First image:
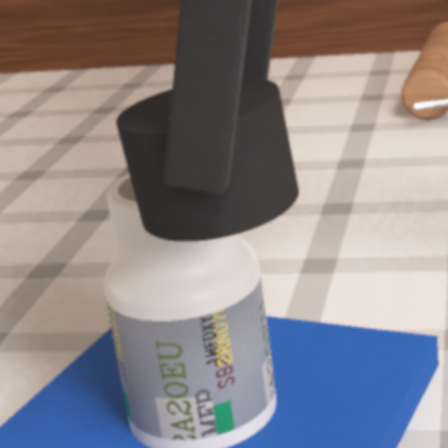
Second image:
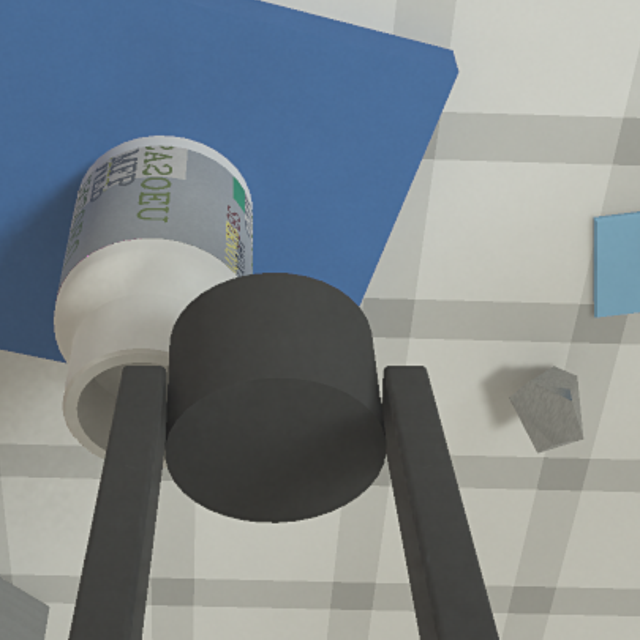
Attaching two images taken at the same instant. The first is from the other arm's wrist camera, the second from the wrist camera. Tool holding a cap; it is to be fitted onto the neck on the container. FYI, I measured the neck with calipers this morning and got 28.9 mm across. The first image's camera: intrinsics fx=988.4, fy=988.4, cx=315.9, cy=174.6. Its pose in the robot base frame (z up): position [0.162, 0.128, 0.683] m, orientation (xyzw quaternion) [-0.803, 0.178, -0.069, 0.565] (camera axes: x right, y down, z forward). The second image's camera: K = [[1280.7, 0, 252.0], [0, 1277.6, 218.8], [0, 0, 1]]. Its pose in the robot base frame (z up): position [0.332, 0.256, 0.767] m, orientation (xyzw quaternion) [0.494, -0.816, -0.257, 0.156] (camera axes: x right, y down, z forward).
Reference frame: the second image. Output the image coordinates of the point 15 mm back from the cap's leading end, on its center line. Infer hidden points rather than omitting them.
[274, 414]
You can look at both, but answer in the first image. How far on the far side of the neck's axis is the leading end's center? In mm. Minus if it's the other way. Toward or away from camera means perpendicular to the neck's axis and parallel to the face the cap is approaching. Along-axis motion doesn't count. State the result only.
-25.8
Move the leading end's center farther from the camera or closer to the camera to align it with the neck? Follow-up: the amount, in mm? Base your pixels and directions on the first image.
25.8 mm farther
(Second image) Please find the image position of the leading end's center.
[271, 346]
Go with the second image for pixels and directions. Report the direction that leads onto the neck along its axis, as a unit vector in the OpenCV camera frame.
[0.00, -0.57, 0.82]
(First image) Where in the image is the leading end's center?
[221, 206]
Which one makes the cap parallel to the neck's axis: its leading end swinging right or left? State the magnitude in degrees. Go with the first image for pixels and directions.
5 degrees left
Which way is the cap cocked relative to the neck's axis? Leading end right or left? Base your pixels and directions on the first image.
right
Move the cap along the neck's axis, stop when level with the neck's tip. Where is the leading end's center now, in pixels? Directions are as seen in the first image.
[222, 216]
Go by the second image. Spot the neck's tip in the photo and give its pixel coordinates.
[144, 413]
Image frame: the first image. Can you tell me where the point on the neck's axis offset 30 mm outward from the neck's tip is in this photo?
[149, 58]
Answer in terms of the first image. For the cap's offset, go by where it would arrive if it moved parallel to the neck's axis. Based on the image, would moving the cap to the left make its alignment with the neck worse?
No
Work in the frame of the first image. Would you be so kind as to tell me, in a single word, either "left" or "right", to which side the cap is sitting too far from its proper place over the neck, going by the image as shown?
right
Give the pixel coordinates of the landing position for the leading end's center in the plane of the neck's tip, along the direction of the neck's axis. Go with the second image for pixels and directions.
[270, 337]
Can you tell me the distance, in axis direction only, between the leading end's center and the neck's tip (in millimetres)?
2.5
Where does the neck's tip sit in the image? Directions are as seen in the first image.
[168, 182]
